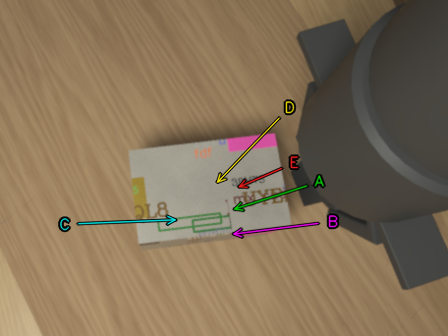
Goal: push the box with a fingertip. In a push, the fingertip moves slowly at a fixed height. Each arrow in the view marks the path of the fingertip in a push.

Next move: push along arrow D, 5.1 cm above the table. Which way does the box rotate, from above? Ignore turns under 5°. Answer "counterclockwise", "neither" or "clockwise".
clockwise
